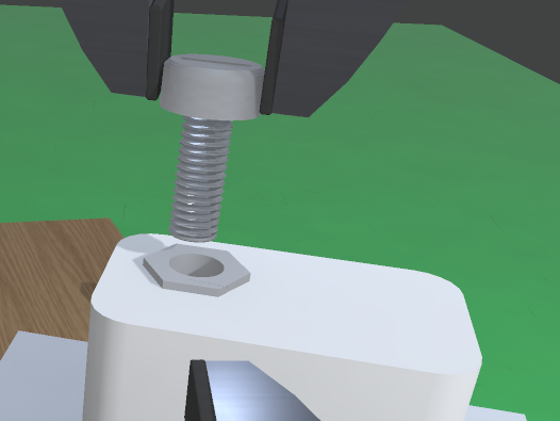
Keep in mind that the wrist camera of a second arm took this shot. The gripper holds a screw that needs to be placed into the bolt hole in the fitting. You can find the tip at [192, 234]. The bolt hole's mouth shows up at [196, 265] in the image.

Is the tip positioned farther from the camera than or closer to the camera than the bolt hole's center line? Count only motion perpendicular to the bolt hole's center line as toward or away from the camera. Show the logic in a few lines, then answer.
Tip at [192, 234], bolt hole at [196, 265]
Gap along the axis ≈ 4.1 mm
Pushed straight in, it lands at [189, 258]
Its miss has a component of 6.1 px farther from the camera
Scale that way ≈ 2.55 px/mm
Offset = 6.1 / 2.55 = 2.4 mm
Final answer: farther
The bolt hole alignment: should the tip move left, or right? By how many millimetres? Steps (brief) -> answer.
Tip at [192, 234], bolt hole at [196, 265]
Gap along the axis ≈ 4.1 mm
Pushed straight in, it lands at [189, 258]
Its miss has a component of 8.1 px left
Scale that way ≈ 6.23 px/mm
Offset = 8.1 / 6.23 = 1.3 mm
Final answer: right, 1.3 mm
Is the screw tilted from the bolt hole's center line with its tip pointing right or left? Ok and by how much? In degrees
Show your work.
Tip at [192, 234]
20 mm back along its center line: [209, 109]
If it were straight, that would be at [208, 111]
The difference has a component of 0.9 px right
At about 6.68 px/mm, that's 0.9 / 6.68 = 0.1 mm
Its rear end leans asin(0.1 / 20) = 0° that way
Final answer: 0°
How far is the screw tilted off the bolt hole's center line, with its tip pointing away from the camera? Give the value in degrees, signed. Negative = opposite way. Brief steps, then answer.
If it were straight, the screw would be seen about 67° from end-on
It's seen about 71° from end-on
Its rear end leans 71 - 67 = 4° farther from the camera, so its tip points closer to the camera
Final answer: -4
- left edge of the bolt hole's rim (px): [169, 261]
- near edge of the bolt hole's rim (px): [195, 276]
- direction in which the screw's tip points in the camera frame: [-0.07, 0.90, 0.43]
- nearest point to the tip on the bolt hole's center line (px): [199, 241]
